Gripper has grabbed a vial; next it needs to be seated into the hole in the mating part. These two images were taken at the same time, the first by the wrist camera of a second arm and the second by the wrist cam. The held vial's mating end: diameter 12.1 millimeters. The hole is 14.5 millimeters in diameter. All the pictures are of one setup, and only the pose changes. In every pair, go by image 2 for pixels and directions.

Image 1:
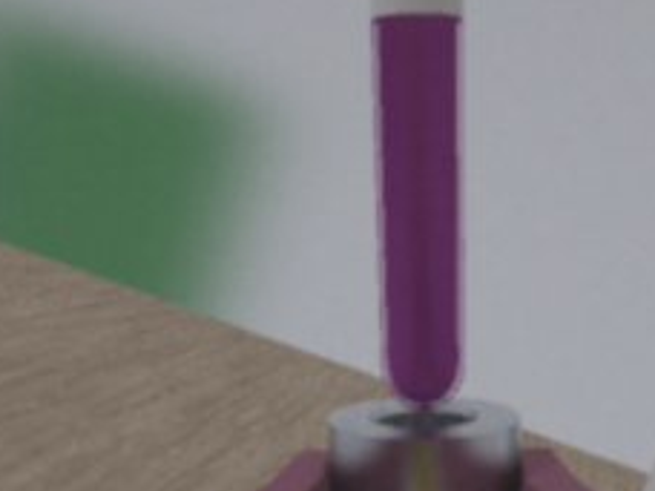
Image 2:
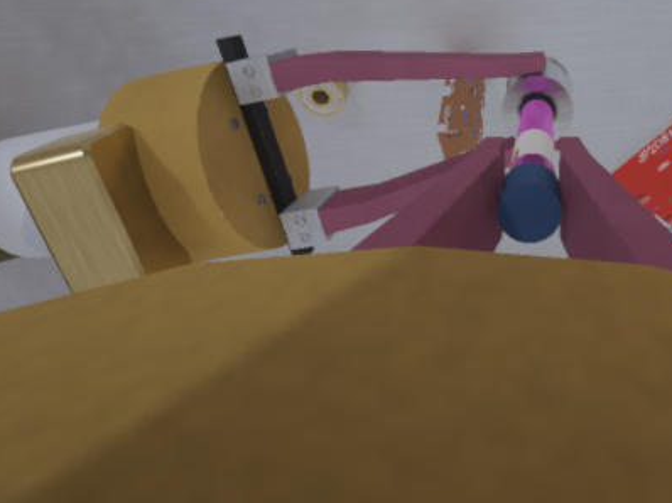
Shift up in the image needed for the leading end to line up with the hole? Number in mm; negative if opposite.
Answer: 0
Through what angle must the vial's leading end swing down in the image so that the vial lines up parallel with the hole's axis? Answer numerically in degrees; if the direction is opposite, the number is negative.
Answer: 0
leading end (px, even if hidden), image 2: (537, 111)
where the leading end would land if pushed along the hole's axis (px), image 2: (537, 111)

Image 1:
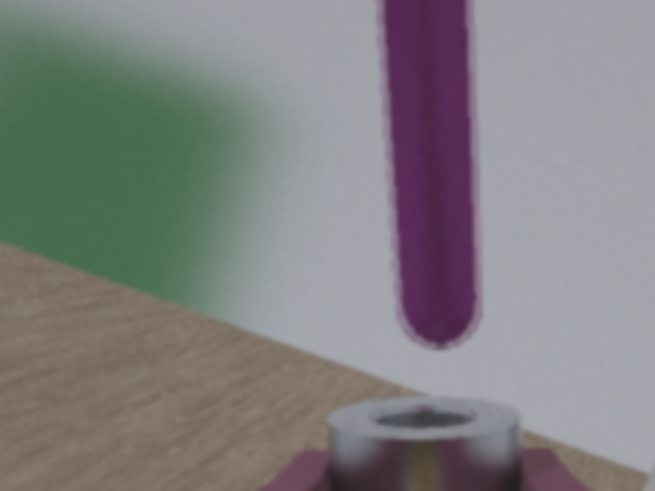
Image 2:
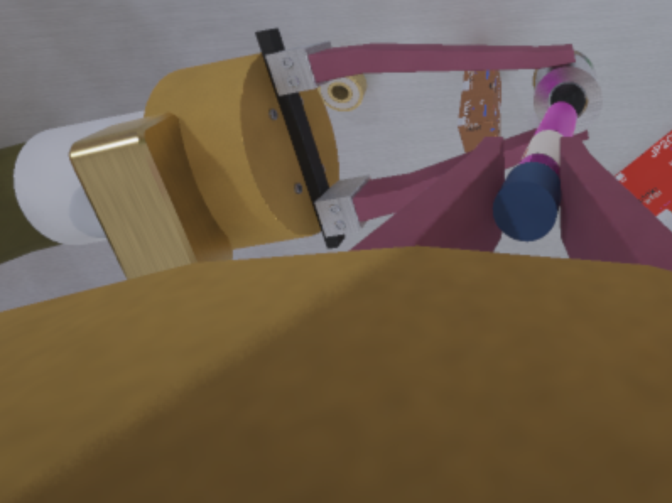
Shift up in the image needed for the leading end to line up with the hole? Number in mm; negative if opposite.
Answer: +3
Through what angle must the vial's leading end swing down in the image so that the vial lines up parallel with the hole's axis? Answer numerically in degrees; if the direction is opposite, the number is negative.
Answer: -1
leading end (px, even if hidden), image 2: (562, 114)
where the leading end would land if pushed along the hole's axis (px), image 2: (561, 109)

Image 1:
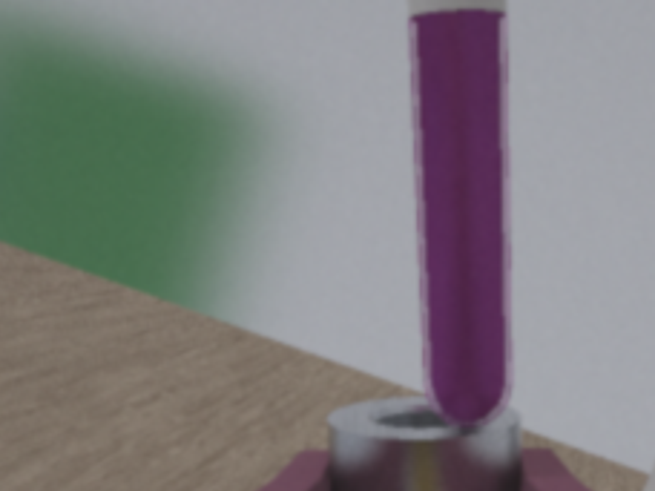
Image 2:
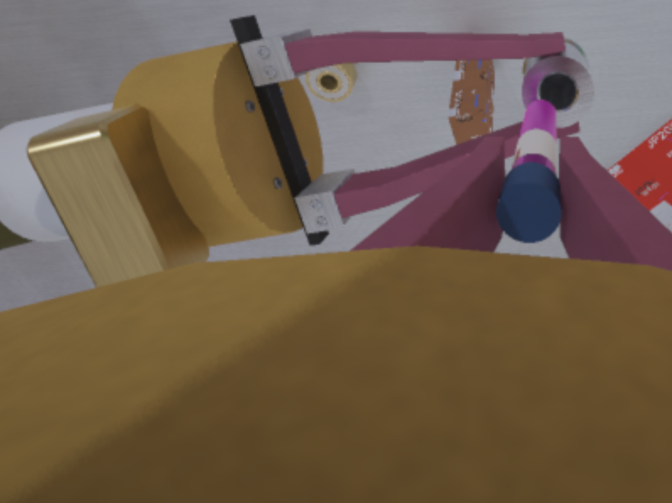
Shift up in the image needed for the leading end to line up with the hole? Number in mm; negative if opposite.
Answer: +8
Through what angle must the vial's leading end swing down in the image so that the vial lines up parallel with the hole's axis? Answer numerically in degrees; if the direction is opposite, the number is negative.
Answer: -1
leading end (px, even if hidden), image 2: (541, 112)
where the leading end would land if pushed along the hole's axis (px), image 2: (541, 112)
